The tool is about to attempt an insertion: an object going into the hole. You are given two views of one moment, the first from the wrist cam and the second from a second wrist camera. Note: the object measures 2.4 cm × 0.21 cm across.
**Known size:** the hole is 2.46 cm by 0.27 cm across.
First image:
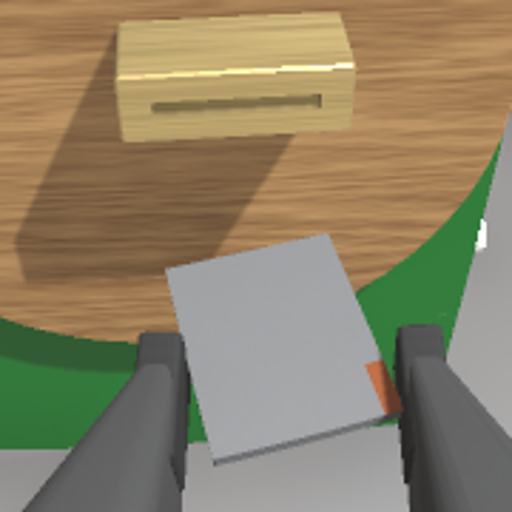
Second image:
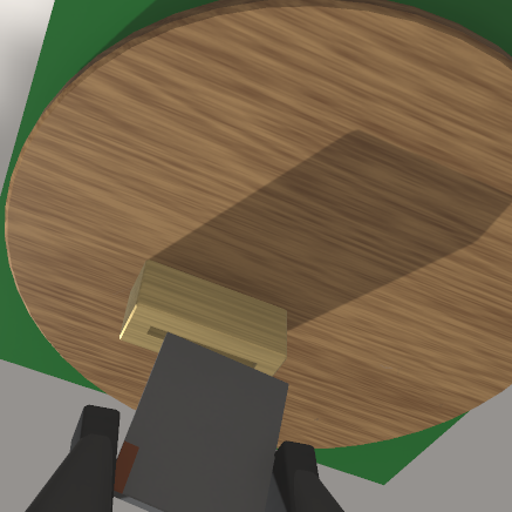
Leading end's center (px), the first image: (247, 255)
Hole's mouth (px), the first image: (236, 106)
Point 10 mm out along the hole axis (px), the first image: (242, 152)
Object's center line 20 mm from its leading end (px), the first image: (284, 363)
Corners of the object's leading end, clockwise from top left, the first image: (164, 268), (327, 231), (327, 241), (166, 278)
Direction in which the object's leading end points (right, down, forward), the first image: [-0.27, -0.57, 0.78]
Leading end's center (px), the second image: (226, 360)
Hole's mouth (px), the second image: (202, 348)
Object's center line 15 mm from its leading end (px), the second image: (207, 427)
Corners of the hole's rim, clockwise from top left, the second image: (150, 326), (257, 363), (252, 370), (146, 334)
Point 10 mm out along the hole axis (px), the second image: (198, 386)
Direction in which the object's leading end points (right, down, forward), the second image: [0.25, -0.60, 0.76]
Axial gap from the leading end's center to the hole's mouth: 14.9 mm
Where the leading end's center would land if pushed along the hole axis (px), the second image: (231, 302)
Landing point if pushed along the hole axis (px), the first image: (239, 183)

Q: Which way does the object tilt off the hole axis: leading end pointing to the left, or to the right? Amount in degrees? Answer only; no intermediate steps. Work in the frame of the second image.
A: 9° right

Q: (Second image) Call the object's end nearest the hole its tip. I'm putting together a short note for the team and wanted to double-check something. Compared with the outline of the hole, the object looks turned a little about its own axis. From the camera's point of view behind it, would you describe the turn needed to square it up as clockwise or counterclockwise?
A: Clockwise

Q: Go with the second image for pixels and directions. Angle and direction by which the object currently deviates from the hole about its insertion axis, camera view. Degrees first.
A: 4° counterclockwise

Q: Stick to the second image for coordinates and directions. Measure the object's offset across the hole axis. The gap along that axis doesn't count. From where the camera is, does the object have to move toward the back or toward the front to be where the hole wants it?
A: back

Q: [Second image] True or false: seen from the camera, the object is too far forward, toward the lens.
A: True

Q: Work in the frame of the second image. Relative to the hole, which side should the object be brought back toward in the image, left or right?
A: Left

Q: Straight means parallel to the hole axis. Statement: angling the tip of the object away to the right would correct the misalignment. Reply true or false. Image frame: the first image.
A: true
